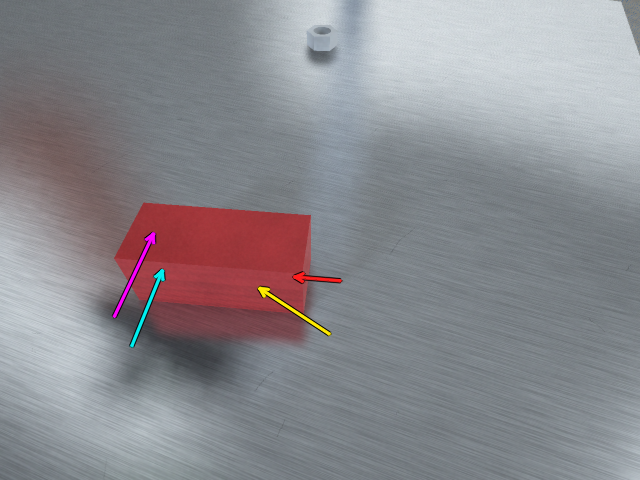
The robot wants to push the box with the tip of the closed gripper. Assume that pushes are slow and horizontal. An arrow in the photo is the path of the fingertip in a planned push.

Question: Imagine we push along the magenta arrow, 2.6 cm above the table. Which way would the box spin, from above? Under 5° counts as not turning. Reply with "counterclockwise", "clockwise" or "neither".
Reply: clockwise
